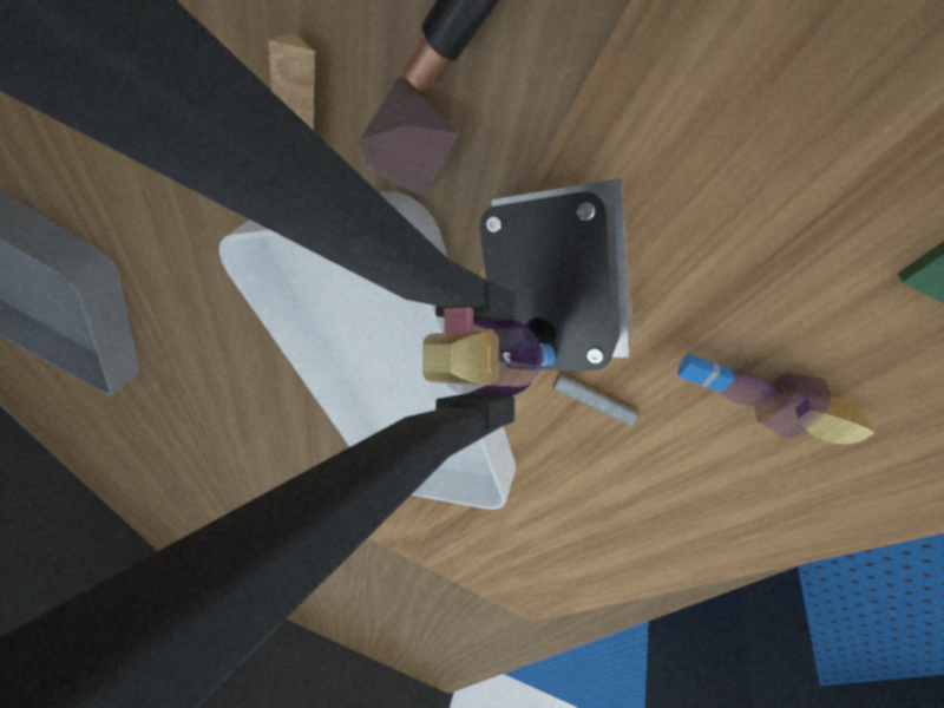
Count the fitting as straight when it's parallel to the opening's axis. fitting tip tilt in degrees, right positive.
3
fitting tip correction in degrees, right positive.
-3
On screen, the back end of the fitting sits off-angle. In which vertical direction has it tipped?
Up
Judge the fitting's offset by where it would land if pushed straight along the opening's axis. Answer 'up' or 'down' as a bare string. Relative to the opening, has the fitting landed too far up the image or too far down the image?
down
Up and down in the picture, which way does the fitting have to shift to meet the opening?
Up
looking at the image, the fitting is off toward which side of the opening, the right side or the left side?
the right side
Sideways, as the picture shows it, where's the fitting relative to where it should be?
Too far right
